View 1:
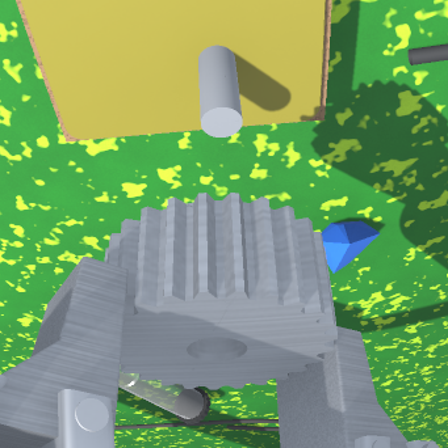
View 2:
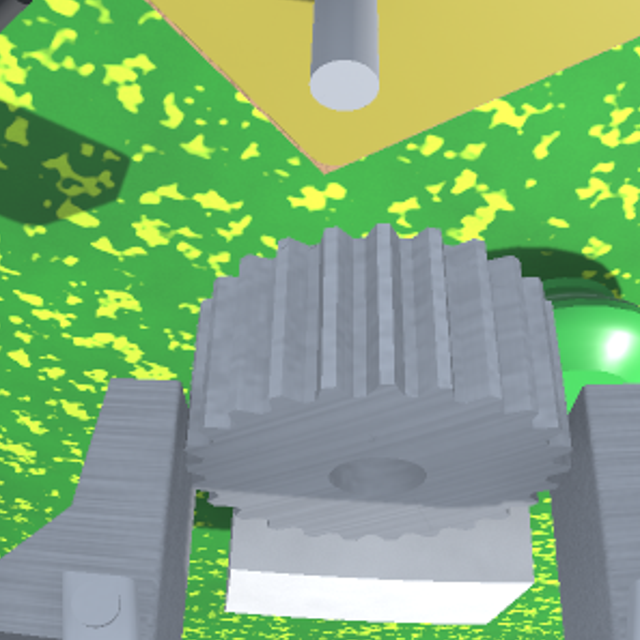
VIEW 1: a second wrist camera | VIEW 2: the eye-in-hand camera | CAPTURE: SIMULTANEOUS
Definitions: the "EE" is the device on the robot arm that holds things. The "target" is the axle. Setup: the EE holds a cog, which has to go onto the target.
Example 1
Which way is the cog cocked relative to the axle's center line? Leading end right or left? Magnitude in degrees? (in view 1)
right, 1°
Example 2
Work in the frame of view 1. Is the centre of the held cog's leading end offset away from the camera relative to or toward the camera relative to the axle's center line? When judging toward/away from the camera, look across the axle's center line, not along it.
toward
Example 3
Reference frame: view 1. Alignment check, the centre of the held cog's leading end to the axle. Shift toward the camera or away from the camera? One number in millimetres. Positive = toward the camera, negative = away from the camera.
-3
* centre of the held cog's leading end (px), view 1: (215, 262)
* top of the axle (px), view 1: (221, 122)
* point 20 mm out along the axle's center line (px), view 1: (226, 183)
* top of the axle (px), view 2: (344, 86)
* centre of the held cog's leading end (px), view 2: (375, 334)
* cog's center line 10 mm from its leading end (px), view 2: (376, 406)
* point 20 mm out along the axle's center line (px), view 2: (342, 185)
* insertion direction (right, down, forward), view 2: [0.04, -0.75, 0.66]
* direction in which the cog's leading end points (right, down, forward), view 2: [0.03, -0.75, 0.66]
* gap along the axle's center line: 43 mm
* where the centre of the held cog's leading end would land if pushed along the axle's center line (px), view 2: (373, 91)
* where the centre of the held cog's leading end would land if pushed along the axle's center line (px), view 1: (208, 114)
